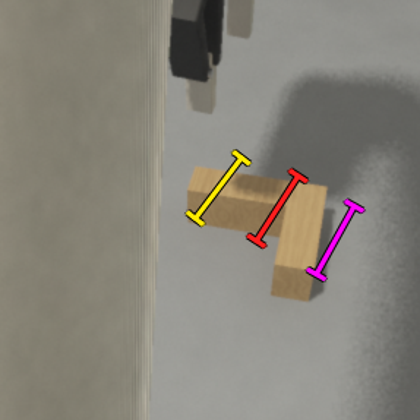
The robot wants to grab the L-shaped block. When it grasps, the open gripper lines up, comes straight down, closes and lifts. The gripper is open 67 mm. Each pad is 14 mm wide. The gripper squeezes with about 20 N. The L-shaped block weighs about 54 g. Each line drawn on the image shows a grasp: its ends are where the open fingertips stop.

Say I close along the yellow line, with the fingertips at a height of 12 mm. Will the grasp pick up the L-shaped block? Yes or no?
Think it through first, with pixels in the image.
Open fingertips: (195, 218) and (241, 157)
Way in: clear.
The fingers overlap it by 17 mm from their tips.
Width at the pads: 23 mm
Once gripped, the pads press on it head-on.
Weight: about 54 g
Center of mass: (270, 221), 44 mm horizontally from the middle of where it's gripped
The pads can hold that.
Answer: Yes
